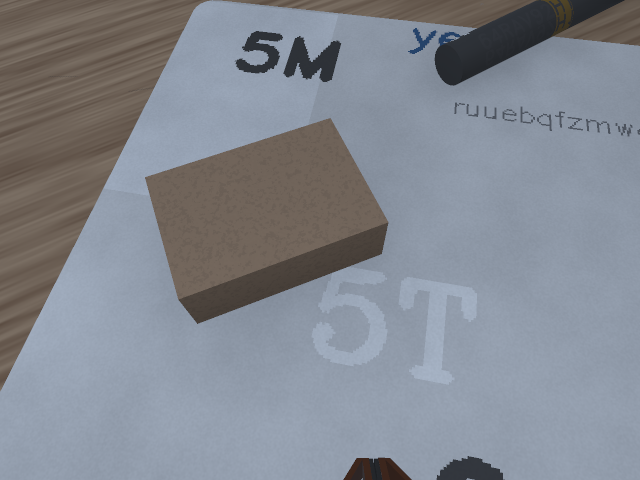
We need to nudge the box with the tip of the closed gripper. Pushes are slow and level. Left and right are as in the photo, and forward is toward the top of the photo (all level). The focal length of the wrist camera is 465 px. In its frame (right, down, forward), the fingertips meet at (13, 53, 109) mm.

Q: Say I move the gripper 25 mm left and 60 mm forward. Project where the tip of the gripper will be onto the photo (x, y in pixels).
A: (279, 241)

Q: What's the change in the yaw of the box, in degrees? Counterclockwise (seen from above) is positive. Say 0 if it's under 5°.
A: 0
